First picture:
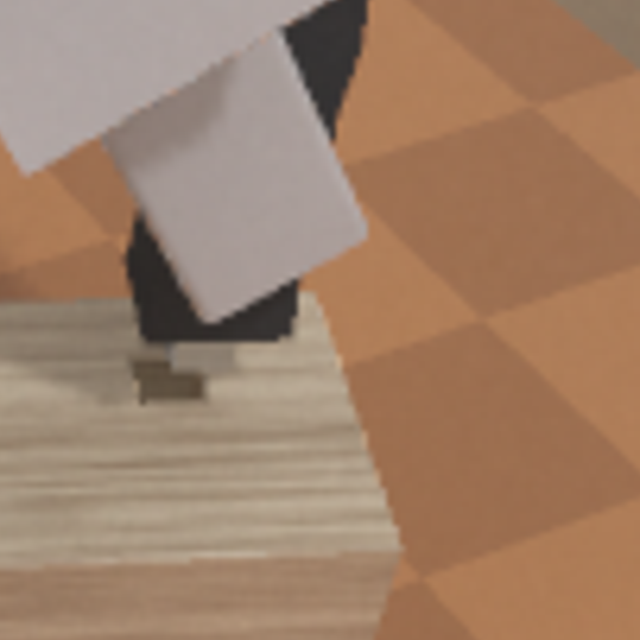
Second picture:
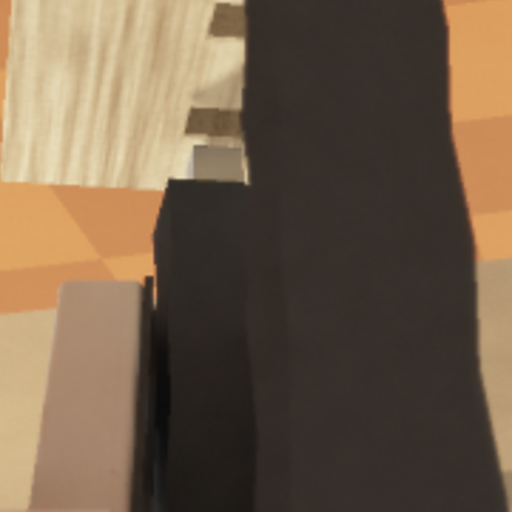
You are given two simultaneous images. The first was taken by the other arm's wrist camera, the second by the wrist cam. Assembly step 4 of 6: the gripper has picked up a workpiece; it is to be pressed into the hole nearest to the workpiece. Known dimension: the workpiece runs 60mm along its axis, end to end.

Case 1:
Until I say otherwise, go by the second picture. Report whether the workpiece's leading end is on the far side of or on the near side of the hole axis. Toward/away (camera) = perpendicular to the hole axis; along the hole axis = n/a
far side
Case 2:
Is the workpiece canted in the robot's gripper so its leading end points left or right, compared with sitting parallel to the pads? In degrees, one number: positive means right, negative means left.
-0.1
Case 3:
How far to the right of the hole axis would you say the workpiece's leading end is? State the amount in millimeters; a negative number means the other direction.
-0.2
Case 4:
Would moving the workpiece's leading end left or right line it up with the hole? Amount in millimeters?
right, 0.2 mm
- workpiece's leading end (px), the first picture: (196, 352)
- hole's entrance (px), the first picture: (168, 377)
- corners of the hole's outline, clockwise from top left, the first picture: (129, 356), (195, 354), (208, 399), (140, 401)
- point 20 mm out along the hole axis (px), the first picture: (210, 158)
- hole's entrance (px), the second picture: (215, 124)
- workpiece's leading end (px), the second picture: (214, 158)
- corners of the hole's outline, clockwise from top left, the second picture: (190, 108), (248, 112), (239, 140), (183, 136)
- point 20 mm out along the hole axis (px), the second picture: (218, 345)
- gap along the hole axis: 2.3 mm
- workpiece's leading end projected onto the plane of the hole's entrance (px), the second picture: (213, 134)
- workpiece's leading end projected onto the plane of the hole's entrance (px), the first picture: (191, 376)
